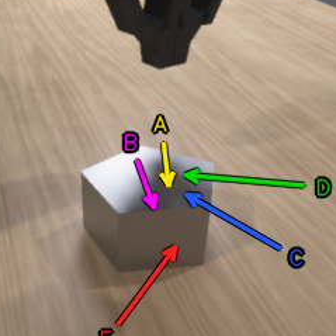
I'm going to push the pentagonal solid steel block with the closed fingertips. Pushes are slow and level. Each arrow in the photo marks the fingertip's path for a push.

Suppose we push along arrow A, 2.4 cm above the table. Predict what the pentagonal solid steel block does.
It slides, and turns clockwise by about 5° (seen from above).
